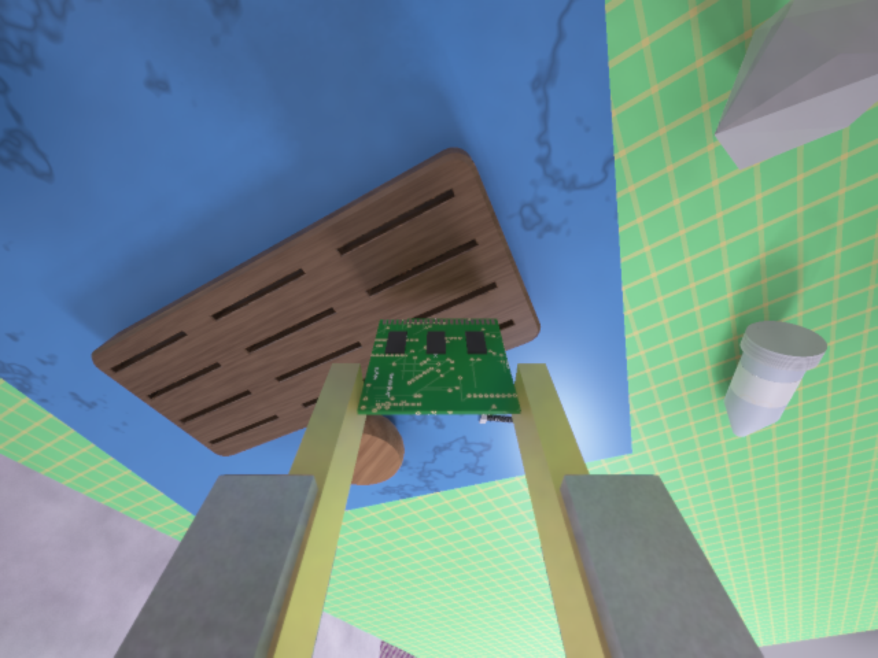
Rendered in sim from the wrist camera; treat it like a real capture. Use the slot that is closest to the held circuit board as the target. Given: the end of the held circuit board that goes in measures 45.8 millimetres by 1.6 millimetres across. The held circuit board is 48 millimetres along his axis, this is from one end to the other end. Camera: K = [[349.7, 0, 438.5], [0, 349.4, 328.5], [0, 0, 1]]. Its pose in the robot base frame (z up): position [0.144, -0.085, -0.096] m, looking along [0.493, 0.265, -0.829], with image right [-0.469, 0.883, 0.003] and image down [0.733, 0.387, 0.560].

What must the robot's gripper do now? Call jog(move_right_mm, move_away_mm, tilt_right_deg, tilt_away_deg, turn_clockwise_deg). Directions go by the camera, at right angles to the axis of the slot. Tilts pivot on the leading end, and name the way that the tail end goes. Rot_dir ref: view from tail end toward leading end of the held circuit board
jog(1.6, -1.3, 0, 0, -27)

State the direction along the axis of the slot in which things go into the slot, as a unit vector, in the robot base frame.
[0.00, 0.00, -1.00]

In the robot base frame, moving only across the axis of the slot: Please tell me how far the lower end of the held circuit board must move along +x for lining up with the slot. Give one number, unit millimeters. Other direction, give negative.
-2
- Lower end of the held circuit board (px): (438, 320)
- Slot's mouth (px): (442, 308)
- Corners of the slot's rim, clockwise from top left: (391, 327), (494, 282), (497, 287), (394, 332)
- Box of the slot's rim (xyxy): [391, 282, 497, 332]
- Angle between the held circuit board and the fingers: 0°
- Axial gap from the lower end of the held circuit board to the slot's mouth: 7 mm
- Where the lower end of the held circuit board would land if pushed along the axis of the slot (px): (438, 311)
